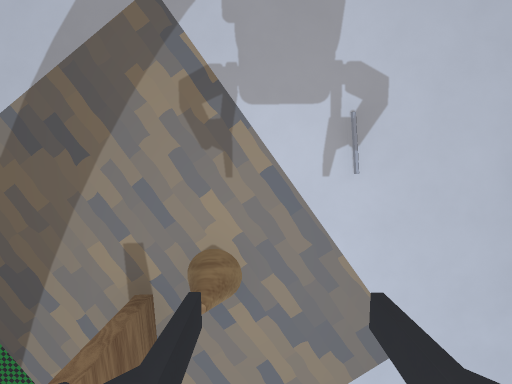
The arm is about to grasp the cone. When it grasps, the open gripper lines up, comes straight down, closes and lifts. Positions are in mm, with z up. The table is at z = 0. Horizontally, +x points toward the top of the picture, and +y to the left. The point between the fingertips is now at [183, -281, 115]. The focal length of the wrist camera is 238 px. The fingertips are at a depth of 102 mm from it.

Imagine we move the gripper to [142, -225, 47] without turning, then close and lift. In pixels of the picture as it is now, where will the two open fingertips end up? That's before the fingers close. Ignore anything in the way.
[151, 306] and [248, 306]

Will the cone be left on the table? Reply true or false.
false

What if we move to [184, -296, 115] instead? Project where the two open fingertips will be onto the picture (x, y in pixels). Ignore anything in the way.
[235, 308] and [405, 309]

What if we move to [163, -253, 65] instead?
[177, 292] and [289, 292]

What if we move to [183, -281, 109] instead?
[204, 303] and [364, 304]

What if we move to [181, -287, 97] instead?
[222, 292] and [366, 292]
